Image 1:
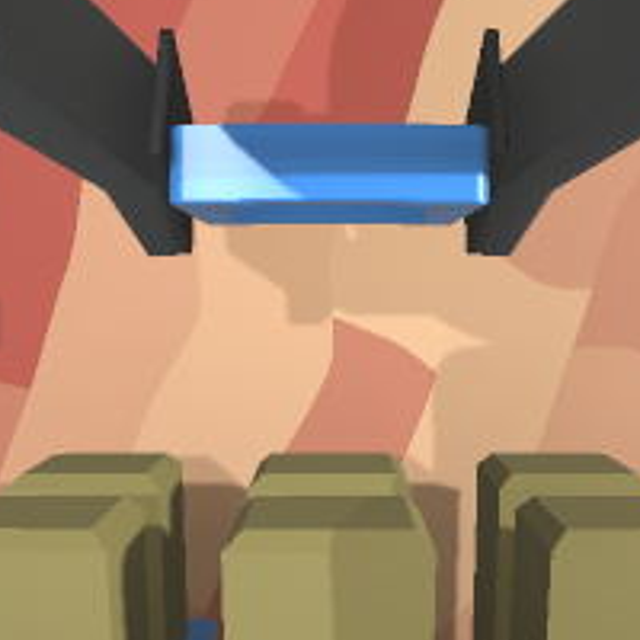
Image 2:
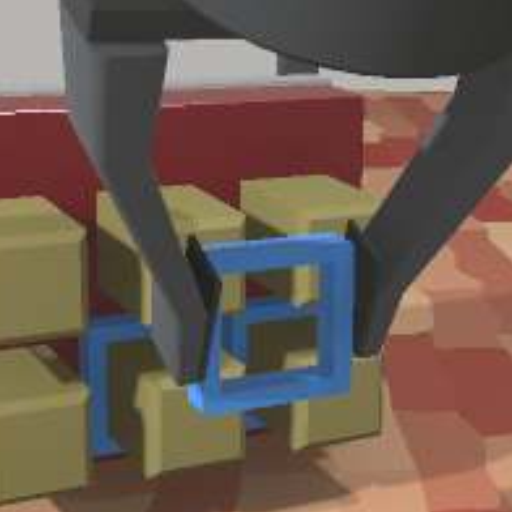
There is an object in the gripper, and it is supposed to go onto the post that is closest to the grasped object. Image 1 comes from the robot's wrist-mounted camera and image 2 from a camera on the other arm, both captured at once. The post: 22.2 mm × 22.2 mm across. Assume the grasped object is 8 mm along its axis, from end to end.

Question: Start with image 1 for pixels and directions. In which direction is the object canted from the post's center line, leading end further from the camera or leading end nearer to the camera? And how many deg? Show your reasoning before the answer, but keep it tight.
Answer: If it were straight, the object would be seen about 94° from end-on
It's seen about 95° from end-on
Its rear end leans 95 - 94 = 1° further from the camera, so its leading end points nearer to the camera
Answer: Nearer, 1°
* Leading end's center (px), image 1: (329, 214)
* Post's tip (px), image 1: (329, 511)
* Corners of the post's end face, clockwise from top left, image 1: (254, 496), (404, 496), (415, 529), (241, 529)
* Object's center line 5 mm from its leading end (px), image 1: (329, 169)
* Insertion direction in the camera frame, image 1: [0.00, 0.98, 0.19]
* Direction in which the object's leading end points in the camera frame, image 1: [0.00, 0.98, 0.19]
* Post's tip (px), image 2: (200, 272)
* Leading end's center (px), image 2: (263, 316)
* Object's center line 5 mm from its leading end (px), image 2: (273, 323)
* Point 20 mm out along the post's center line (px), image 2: (236, 296)
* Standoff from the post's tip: 33.2 mm
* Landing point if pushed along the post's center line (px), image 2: (200, 273)
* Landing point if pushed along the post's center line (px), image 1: (329, 511)
